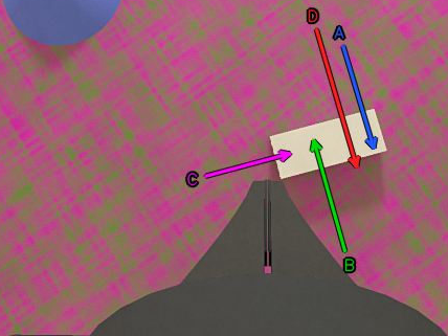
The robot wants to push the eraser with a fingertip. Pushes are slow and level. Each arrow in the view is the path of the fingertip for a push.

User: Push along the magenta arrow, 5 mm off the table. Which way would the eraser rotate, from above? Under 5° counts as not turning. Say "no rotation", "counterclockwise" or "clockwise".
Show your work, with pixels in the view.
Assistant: The push goes from [206, 176] to [289, 153].
In the view, it goes mostly right.
The center of mass is at [326, 143].
The push's line passes through the center of mass.
Pushing right, through the center of mass, slides it with almost no turn.
Answer: no rotation
